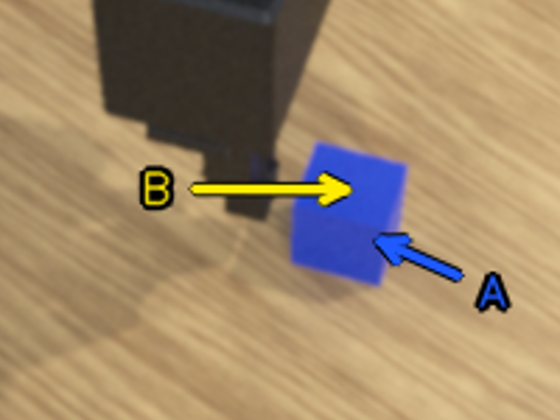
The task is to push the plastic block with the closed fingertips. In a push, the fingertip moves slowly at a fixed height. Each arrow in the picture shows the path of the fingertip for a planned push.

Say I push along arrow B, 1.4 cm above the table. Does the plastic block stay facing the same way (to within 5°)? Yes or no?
No
